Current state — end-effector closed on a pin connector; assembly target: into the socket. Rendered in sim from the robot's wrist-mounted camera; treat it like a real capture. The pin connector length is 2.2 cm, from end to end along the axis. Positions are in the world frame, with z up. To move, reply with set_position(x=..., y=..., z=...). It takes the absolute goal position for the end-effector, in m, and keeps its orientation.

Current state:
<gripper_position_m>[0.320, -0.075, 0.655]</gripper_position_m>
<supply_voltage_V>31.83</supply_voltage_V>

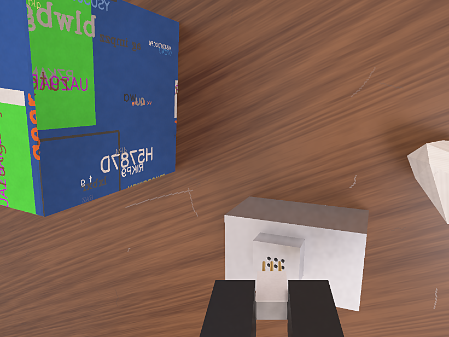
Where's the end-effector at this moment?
[0.320, -0.075, 0.655]
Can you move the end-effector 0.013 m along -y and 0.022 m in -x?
set_position(x=0.298, y=-0.088, z=0.655)
